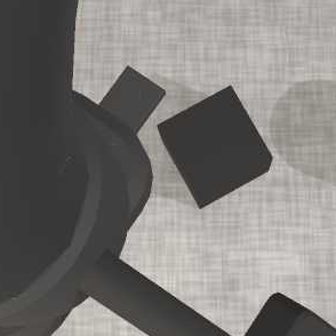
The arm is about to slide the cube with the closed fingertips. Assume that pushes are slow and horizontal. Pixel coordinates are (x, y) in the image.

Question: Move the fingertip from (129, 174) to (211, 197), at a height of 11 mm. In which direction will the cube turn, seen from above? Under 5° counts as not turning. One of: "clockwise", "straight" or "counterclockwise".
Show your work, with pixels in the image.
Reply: In the image, it goes mostly right.
The center of mass is at (214, 149).
The push's line passes below the center of mass.
Pushing right, below the center of mass, turns it counterclockwise.
Answer: counterclockwise
